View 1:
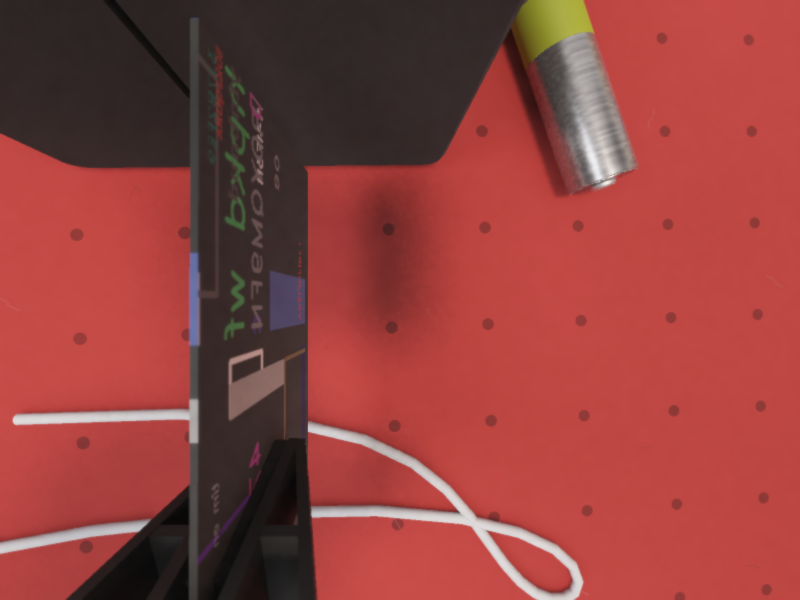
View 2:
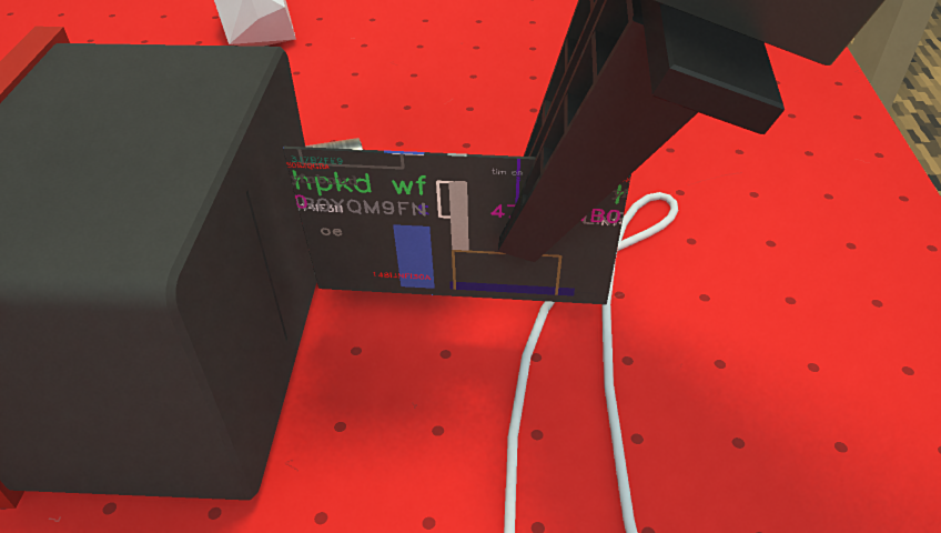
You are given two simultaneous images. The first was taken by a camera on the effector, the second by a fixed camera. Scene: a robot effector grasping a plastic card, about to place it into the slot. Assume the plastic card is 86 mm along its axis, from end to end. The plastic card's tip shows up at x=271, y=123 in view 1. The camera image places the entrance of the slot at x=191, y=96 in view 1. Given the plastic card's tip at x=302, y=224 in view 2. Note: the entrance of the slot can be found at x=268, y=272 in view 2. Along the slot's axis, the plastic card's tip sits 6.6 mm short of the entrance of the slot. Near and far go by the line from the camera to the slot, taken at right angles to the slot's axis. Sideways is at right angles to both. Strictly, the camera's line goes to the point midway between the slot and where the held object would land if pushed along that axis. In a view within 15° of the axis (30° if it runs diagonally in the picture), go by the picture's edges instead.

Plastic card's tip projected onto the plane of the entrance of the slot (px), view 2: x=278, y=223
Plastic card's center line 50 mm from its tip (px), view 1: x=270, y=416
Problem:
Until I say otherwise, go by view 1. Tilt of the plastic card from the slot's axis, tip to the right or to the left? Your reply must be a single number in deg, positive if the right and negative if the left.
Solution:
2
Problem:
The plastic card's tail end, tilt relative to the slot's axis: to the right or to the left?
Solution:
Left
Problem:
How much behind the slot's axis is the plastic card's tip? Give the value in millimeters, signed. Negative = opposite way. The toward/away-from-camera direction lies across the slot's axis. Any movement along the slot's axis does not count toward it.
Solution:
-8.5
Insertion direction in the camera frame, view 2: [-1.00, -0.03, 0.04]
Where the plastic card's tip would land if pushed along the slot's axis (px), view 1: x=269, y=84
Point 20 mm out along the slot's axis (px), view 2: x=343, y=274
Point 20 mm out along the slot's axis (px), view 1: x=195, y=208
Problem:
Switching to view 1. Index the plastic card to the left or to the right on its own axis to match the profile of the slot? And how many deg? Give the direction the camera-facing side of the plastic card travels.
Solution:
Right, 5 degrees
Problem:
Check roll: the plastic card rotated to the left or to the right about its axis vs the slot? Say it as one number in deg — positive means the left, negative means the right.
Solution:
5
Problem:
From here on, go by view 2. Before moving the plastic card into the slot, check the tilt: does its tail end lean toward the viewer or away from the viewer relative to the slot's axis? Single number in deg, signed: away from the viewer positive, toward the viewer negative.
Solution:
-1
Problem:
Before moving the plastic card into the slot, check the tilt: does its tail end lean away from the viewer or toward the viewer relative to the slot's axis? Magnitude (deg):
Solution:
Toward, 1 degree
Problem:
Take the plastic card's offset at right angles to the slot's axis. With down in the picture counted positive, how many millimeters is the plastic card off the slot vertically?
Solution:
-13.3 mm
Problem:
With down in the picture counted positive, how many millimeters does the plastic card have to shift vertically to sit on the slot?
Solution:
13.3 mm
